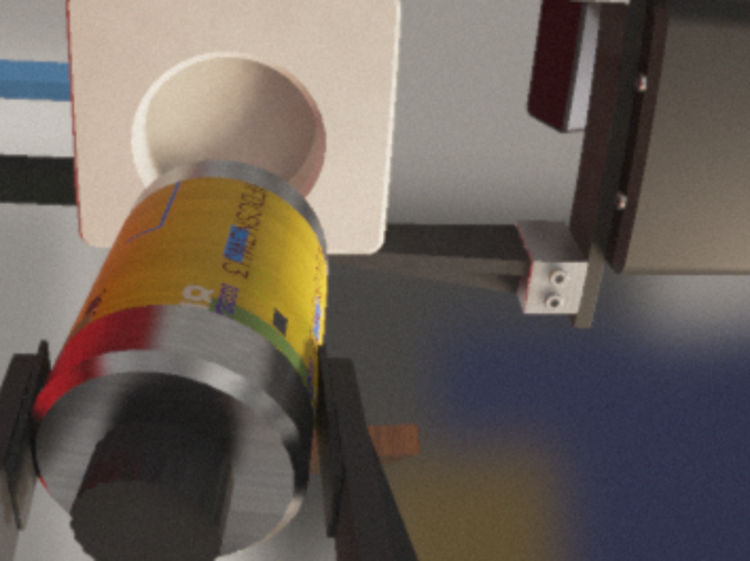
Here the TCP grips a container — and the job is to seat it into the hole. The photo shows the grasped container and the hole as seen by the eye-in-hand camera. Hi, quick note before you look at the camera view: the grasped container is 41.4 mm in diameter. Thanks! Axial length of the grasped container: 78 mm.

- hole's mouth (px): (228, 145)
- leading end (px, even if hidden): (225, 249)
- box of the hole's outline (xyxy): [139, 59, 318, 225]
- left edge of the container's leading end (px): (134, 236)
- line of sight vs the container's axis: 31°
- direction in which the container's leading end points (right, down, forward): [0.17, -0.39, 0.91]
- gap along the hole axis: 0.0604 m
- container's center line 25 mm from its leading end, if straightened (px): (219, 316)
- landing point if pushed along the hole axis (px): (235, 138)
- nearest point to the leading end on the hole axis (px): (216, 257)
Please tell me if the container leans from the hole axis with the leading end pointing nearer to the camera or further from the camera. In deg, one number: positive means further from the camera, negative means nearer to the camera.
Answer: -2
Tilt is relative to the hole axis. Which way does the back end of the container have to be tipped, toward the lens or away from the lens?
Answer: Toward the lens
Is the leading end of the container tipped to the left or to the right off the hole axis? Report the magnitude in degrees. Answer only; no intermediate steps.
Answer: 5° right
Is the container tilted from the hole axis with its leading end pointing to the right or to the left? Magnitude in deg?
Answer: 5° right
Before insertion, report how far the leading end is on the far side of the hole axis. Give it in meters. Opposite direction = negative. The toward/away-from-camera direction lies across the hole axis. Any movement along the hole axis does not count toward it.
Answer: -0.0022
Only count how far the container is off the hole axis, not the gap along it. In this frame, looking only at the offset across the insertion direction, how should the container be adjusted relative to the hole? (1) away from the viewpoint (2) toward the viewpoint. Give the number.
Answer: 1
